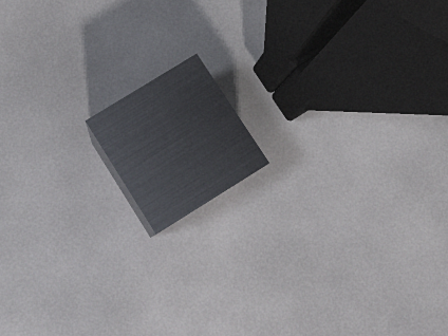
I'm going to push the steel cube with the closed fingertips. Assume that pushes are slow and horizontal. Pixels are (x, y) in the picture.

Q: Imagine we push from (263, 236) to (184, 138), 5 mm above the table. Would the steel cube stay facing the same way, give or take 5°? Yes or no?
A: No
